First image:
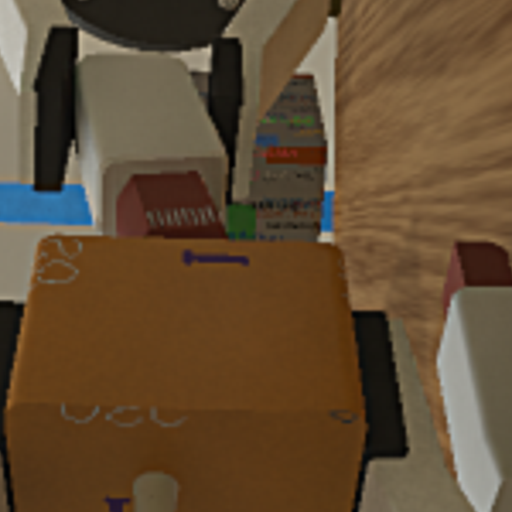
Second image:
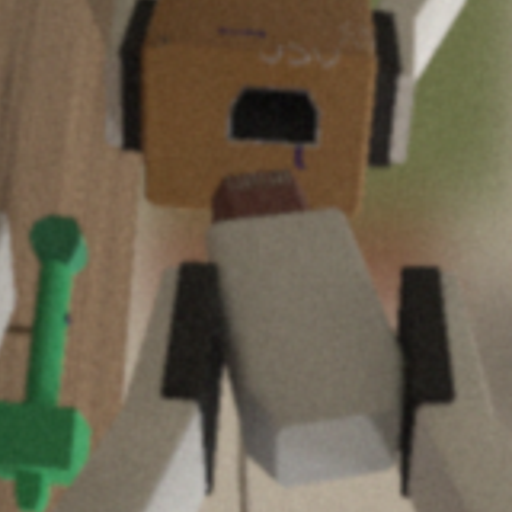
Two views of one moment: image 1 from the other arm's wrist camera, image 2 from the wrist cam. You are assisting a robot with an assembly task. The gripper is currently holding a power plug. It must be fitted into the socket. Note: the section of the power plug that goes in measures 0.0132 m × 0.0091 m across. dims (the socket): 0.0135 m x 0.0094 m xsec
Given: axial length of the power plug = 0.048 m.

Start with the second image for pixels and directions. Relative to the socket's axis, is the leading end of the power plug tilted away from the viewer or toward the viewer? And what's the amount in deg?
1.6° toward
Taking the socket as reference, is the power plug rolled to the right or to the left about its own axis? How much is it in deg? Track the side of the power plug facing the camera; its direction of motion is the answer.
2.9° left
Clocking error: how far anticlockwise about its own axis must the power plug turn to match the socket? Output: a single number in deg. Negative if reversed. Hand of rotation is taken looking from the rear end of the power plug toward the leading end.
-2.9
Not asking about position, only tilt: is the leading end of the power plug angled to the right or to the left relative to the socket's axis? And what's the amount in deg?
13.4° left
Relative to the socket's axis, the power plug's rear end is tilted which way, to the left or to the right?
Right
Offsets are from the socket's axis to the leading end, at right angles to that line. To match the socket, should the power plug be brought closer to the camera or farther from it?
Closer
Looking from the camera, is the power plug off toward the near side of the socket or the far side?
Far side
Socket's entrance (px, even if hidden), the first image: (164, 312)
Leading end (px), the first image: (182, 255)
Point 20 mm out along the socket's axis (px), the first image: (170, 211)
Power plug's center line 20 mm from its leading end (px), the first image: (153, 173)
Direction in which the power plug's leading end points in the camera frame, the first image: [0.21, 0.47, -0.86]
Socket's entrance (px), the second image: (274, 115)
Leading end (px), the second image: (256, 196)
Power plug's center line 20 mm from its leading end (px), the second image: (285, 288)
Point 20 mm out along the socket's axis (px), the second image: (269, 189)
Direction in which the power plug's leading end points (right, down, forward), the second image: [-0.24, -0.44, 0.86]
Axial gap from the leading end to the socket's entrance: 16.0 mm
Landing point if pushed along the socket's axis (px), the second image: (261, 138)
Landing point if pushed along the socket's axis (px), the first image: (179, 338)
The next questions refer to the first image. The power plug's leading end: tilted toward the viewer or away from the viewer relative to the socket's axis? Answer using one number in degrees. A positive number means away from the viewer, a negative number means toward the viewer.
-2.2
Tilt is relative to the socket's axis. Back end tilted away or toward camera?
away
